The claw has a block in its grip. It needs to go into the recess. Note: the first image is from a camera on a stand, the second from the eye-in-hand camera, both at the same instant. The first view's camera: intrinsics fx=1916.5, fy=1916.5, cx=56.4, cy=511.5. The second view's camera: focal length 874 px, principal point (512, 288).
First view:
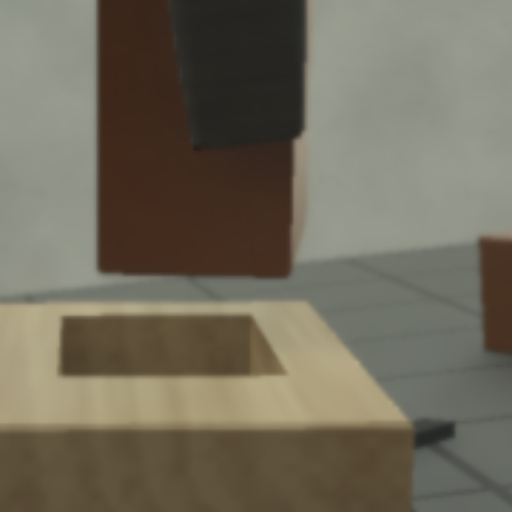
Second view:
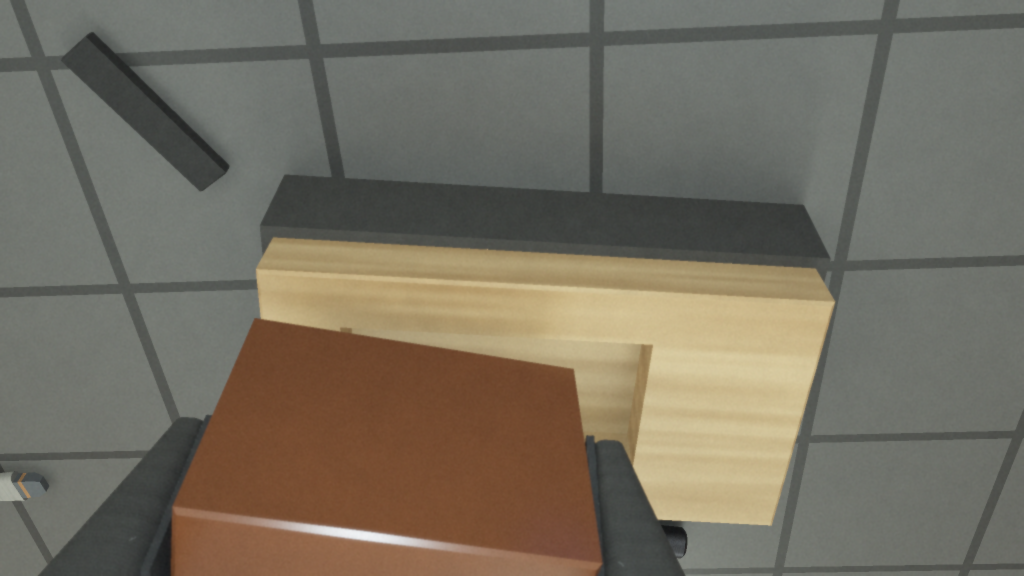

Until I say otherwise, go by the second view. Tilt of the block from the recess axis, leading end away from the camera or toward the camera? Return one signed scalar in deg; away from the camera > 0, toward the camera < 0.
0

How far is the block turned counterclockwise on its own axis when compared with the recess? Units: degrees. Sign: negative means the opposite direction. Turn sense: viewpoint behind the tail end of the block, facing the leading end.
-9

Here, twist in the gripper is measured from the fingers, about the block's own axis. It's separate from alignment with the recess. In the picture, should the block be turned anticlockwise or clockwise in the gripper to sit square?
anticlockwise

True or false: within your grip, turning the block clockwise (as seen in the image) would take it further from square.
True

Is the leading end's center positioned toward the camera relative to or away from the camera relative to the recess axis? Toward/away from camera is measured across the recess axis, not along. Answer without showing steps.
Toward

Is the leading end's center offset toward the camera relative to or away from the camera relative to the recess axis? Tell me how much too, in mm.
Toward, 6.3 mm

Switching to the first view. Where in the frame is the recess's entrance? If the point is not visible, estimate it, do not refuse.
(163, 342)

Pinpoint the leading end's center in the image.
(209, 249)

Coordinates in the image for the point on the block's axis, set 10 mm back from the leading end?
(211, 180)

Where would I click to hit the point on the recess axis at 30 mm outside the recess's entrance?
(164, 126)

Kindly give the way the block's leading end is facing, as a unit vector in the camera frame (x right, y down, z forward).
[0.00, 0.96, 0.28]

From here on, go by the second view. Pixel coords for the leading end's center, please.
(406, 403)

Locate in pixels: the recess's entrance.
(493, 401)

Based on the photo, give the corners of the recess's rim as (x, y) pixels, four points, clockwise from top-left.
(340, 327), (653, 344), (632, 468), (346, 453)

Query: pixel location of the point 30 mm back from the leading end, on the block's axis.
(389, 532)

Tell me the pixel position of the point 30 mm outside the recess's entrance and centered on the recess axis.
(487, 517)

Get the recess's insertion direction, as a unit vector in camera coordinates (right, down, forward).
[0.01, -0.50, 0.86]

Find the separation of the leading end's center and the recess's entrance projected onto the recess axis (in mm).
11.5 mm

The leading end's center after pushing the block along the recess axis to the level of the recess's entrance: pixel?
(413, 365)

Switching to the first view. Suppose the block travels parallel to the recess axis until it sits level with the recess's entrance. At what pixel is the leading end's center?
(209, 326)
